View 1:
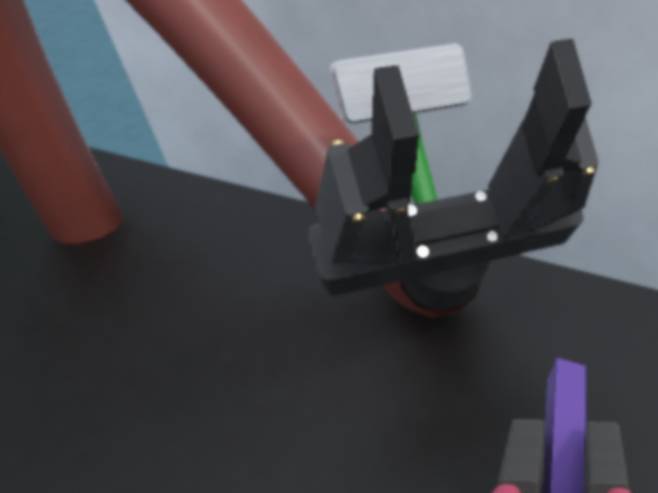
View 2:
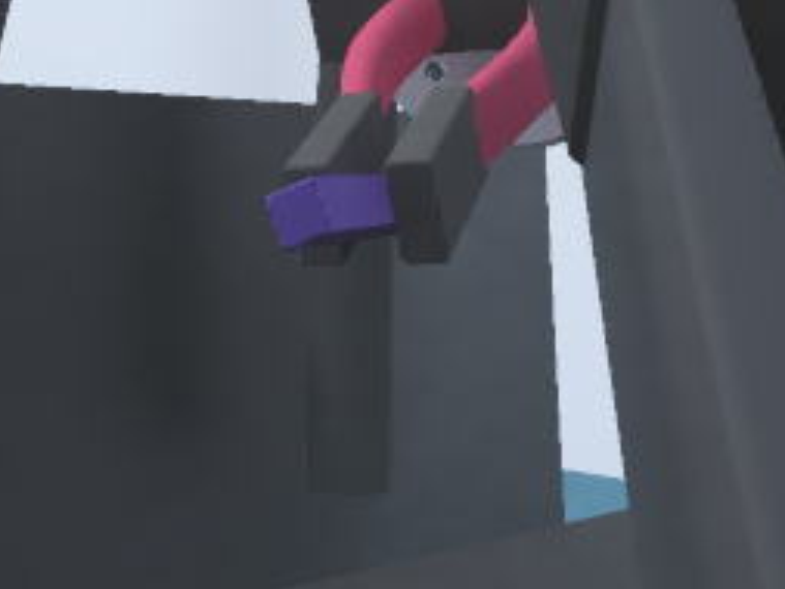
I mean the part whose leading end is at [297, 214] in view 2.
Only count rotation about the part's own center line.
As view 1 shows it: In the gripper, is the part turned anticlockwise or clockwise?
clockwise

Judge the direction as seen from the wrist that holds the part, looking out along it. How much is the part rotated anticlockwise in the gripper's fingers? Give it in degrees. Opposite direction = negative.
-19

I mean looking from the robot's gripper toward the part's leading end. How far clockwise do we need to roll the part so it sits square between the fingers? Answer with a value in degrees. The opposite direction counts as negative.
-19
